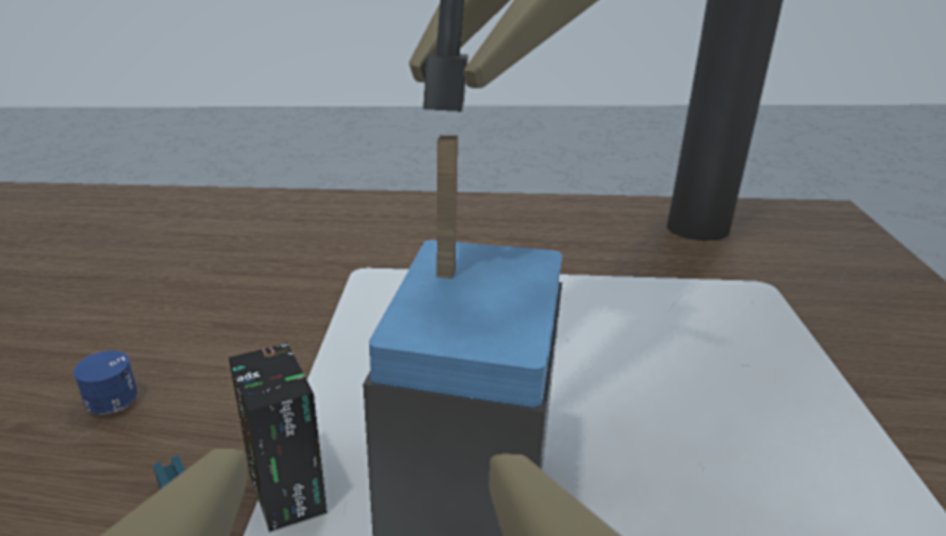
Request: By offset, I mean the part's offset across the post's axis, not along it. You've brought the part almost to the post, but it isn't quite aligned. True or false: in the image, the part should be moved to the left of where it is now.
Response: False

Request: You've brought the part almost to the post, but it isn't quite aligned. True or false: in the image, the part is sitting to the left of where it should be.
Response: True

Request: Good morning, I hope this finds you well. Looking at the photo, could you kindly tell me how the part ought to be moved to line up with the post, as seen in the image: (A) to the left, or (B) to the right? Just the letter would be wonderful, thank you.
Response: B

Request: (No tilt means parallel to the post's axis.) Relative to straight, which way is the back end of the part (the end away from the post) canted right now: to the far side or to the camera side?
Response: Far side

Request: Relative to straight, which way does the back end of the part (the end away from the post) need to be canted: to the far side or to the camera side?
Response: Camera side

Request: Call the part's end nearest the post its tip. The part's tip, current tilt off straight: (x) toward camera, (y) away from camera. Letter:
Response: x

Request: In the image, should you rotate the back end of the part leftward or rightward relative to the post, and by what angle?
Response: Leftward, 4.2°

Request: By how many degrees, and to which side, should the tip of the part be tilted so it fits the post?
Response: 4.2° to the right

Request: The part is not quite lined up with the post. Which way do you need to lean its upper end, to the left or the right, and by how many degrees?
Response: To the left, 4.2°
